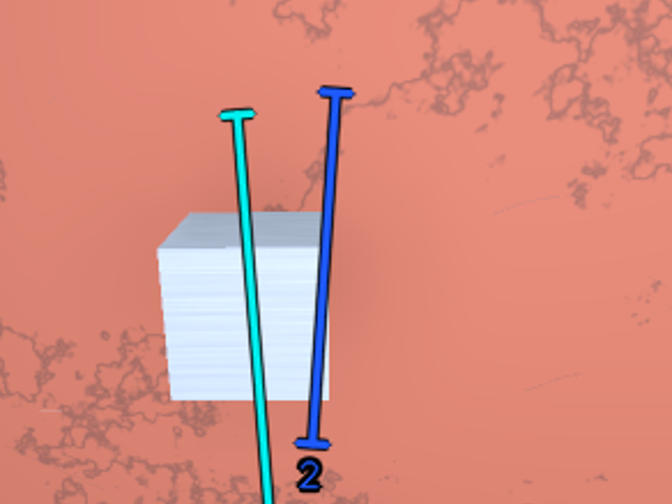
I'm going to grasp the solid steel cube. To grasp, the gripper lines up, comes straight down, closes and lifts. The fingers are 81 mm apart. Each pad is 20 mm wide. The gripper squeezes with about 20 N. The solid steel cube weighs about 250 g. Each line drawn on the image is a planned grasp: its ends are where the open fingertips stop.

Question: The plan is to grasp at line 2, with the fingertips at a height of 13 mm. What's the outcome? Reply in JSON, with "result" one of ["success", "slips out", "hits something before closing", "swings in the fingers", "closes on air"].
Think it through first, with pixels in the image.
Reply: Open fingertips: (312, 443) and (336, 92)
Way in: clear.
The fingers overlap it by 18 mm from their tips.
Width at the pads: 31 mm
Once gripped, the pads press on it head-on.
Weight: about 250 g
Center of mass: (253, 298), 13 mm horizontally from the middle of where it's gripped
The pads can hold that.
Answer: {"result": "success"}
